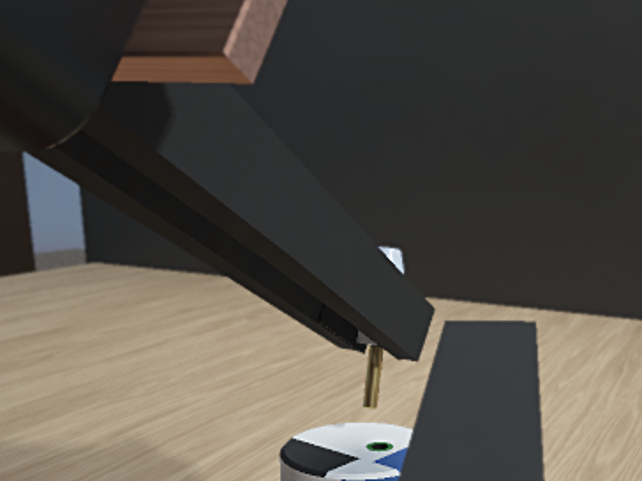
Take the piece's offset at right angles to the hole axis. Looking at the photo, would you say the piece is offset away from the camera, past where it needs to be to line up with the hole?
Yes
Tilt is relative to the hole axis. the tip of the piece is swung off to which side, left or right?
left
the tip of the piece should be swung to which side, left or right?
right
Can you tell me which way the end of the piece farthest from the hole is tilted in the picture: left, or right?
Right
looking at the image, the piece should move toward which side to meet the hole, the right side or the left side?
the right side
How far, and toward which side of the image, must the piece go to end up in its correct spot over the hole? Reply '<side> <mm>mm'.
right 3mm
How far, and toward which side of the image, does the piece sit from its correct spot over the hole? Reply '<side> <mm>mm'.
left 3mm
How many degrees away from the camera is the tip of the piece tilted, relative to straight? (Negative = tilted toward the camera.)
-11°
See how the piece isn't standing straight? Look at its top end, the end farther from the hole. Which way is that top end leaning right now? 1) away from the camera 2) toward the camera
1
